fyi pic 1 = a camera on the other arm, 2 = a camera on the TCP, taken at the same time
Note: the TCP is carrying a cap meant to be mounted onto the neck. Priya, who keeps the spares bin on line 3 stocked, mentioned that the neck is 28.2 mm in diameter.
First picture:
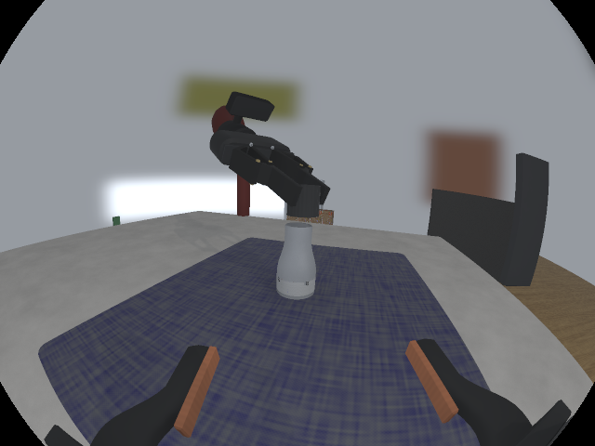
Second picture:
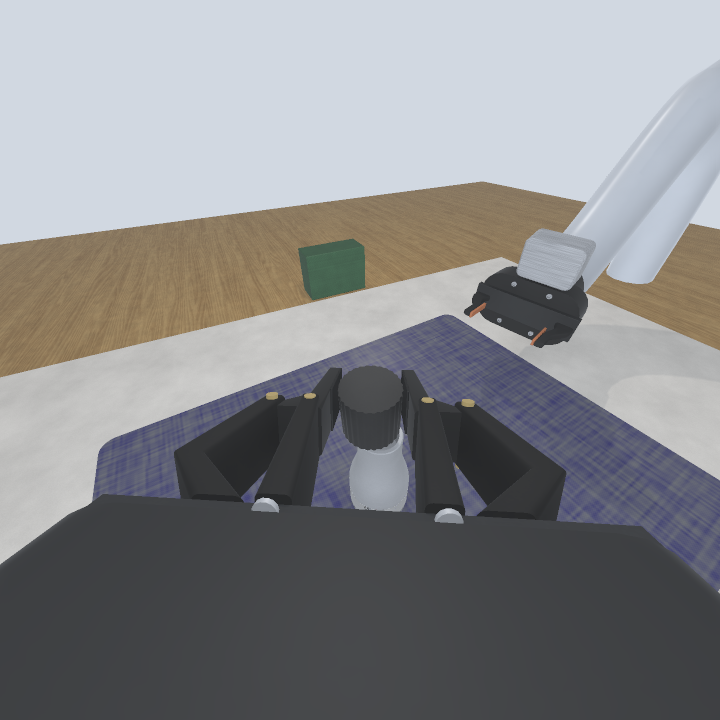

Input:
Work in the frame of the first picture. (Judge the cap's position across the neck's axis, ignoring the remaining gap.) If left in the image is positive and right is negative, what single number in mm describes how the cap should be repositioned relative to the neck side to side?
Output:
+4 mm
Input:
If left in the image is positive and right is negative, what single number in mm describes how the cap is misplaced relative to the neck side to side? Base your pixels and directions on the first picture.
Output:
-4 mm
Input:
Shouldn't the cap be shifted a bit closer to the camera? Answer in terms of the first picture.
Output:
Yes
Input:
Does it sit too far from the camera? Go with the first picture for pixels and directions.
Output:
Yes.
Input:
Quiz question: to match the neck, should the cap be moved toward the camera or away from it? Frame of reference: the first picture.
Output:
Toward it
